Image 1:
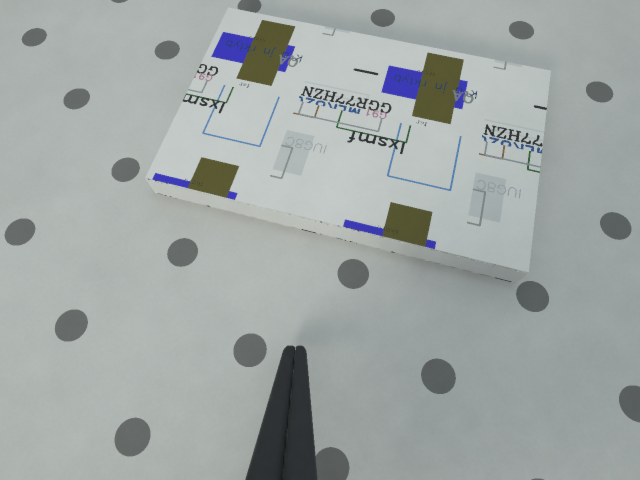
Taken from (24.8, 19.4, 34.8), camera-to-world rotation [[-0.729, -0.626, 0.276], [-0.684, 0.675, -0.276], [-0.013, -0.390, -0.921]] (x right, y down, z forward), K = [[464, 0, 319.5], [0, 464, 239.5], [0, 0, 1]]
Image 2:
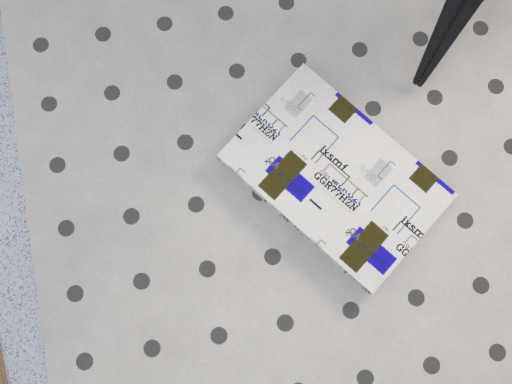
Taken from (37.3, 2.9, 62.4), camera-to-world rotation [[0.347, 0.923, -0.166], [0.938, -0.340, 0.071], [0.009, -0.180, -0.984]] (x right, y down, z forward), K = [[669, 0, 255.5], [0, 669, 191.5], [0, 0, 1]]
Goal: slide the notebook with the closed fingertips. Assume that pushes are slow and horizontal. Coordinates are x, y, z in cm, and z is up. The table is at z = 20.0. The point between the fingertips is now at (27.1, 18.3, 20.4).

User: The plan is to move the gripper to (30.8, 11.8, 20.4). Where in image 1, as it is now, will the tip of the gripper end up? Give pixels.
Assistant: (349, 150)

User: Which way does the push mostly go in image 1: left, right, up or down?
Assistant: up

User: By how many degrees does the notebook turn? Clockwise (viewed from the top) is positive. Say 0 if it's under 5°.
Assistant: 0
